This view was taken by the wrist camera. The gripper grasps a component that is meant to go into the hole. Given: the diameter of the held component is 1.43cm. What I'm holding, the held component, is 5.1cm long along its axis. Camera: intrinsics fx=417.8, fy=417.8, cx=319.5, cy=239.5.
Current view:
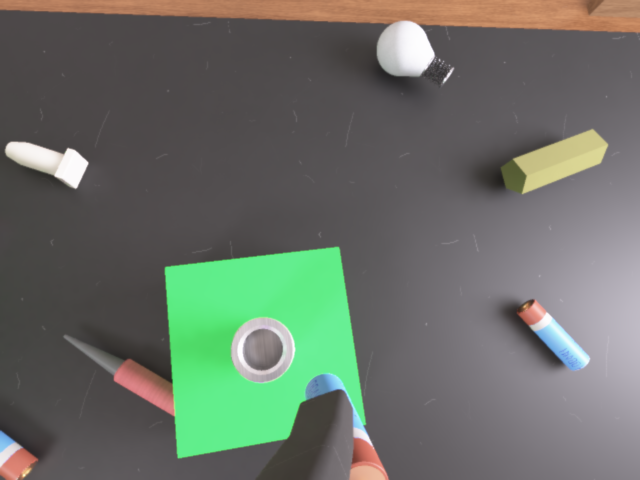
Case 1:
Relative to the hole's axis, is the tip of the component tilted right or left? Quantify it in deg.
Left, 3°

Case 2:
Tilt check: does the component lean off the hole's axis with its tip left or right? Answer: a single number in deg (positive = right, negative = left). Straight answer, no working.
-3

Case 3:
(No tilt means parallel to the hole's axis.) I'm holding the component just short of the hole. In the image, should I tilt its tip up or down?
Down

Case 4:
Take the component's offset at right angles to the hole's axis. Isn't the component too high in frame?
No

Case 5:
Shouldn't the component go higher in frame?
Yes

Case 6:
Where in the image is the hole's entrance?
(262, 349)

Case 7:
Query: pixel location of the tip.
(324, 391)

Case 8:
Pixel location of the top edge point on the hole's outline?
(263, 328)

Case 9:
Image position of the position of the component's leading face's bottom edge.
(322, 410)

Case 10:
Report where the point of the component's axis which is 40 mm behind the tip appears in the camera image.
(351, 463)

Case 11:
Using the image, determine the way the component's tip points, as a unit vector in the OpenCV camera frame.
[-0.17, -0.12, 0.98]

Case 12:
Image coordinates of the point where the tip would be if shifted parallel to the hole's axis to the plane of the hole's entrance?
(319, 387)

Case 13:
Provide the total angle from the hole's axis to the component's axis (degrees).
19°
